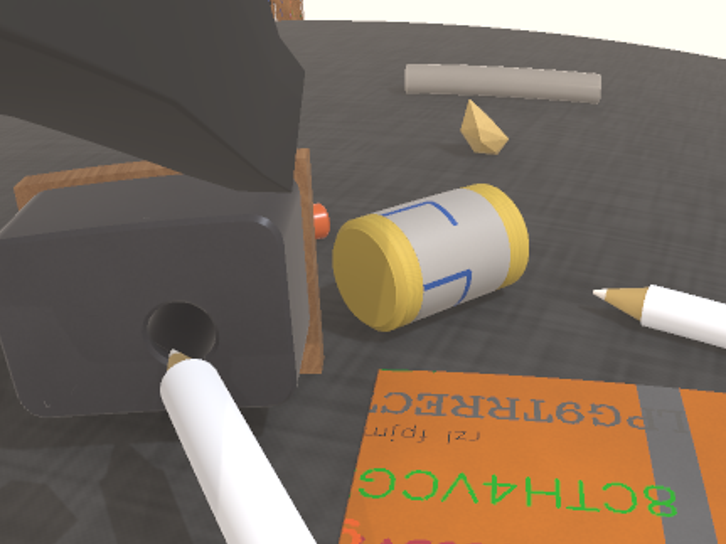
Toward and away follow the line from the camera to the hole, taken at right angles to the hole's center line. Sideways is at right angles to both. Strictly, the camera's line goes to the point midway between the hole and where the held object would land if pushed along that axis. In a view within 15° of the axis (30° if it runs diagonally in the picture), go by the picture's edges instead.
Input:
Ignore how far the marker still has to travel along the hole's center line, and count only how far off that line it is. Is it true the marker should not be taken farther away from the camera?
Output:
Yes
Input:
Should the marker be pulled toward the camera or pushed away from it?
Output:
pulled
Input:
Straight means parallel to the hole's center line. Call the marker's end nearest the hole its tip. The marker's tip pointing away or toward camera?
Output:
away
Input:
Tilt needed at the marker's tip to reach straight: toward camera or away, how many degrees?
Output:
Toward, 13°
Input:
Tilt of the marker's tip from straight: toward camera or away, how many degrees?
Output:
Away, 13°
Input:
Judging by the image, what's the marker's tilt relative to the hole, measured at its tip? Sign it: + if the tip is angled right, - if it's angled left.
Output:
-22°
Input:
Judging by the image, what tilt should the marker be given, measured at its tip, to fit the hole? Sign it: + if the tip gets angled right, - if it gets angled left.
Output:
22°
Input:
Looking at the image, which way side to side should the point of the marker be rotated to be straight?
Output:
Right
